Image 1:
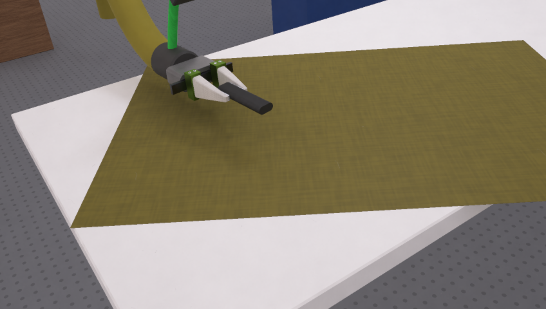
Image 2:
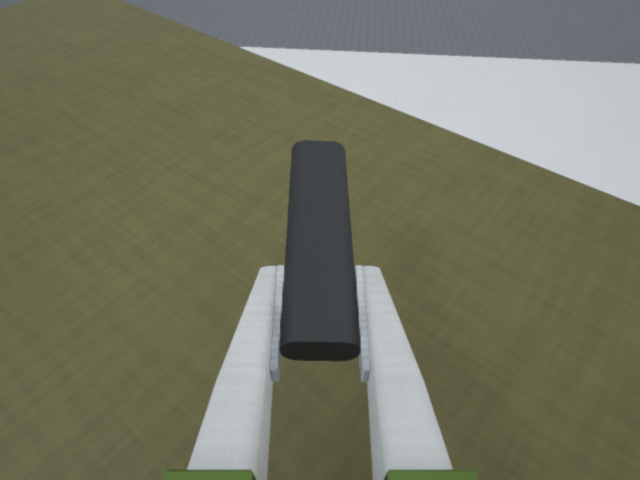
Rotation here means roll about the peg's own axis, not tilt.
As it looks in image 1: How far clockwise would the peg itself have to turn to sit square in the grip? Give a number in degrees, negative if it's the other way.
3.2

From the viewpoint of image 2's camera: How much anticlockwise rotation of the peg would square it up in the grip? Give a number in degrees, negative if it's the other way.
3.2

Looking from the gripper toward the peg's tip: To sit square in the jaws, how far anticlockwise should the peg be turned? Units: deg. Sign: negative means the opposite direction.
3.2

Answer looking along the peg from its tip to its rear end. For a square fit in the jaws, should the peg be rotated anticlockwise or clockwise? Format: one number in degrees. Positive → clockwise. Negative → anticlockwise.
3.2
